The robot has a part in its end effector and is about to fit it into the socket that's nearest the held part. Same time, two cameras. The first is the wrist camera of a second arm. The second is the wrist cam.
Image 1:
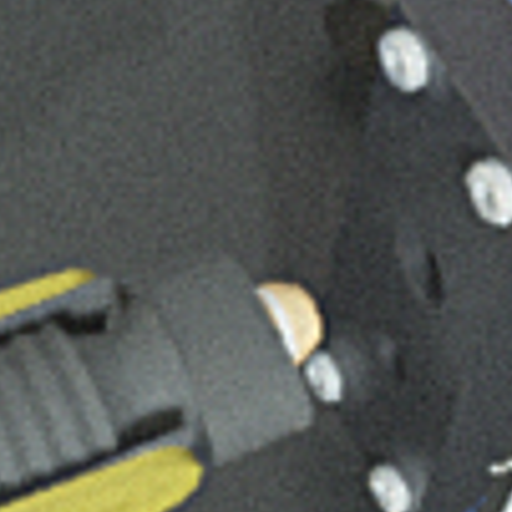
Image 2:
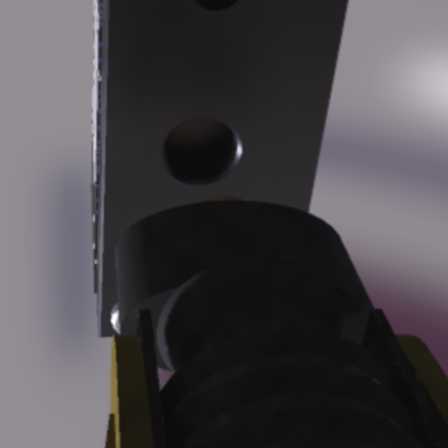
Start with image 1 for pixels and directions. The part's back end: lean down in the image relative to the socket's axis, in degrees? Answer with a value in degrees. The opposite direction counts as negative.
0
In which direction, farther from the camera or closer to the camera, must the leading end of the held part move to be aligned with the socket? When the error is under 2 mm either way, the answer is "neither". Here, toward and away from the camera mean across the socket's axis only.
neither
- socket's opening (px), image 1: (419, 266)
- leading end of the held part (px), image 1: (305, 313)
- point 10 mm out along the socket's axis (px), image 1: (349, 295)
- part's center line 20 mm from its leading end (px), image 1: (158, 375)
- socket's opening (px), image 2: (201, 151)
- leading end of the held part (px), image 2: (220, 218)
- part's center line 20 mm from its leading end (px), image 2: (251, 336)
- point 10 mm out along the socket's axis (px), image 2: (212, 190)
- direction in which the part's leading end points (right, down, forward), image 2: [-0.01, -0.50, 0.86]
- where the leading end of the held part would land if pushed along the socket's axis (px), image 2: (201, 151)
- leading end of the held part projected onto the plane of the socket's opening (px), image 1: (419, 266)
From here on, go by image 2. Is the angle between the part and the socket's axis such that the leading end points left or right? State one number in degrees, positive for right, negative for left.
1
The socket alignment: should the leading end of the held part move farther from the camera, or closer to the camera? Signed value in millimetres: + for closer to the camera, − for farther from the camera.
0
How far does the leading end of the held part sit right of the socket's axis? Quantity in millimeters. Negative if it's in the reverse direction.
0
